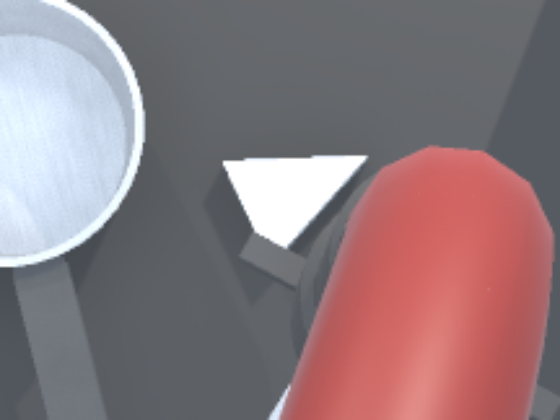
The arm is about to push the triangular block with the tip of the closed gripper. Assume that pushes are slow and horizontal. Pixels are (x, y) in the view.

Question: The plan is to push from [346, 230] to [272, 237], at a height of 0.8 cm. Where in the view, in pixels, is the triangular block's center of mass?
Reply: [287, 195]

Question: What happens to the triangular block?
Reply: It slides, and turns clockwise by about 25° (seen from above).
